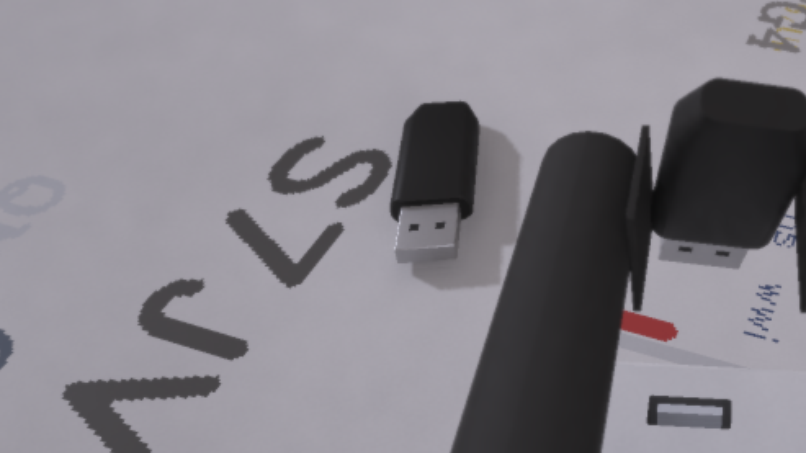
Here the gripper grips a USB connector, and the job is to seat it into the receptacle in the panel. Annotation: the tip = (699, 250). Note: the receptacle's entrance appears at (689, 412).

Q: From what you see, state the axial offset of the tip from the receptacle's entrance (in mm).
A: 18.6
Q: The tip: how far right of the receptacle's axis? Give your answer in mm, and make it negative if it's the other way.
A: +0.6
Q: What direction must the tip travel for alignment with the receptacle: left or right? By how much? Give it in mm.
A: 0.6 mm left
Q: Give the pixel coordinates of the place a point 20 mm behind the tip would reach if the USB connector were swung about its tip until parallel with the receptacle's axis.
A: (703, 152)
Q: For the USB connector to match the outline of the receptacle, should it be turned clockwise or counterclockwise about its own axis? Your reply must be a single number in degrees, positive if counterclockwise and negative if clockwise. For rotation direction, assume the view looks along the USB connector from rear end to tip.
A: -1
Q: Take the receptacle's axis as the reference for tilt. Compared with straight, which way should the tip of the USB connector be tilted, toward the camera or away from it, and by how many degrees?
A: Toward the camera, 19°
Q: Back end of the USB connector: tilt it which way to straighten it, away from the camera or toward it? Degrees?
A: Away from the camera, 19°
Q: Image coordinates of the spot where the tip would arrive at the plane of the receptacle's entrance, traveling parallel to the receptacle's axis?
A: (696, 327)
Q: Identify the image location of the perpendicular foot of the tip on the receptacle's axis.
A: (692, 335)
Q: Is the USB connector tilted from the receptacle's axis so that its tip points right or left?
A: Left
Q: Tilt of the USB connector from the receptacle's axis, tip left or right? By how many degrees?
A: 7° left
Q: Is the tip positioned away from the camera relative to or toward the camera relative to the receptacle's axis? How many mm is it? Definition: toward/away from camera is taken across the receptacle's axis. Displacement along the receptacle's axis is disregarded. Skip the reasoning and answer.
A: 14.6 mm away
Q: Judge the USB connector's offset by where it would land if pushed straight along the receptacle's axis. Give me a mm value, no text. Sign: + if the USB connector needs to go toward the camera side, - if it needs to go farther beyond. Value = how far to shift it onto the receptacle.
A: 14.6
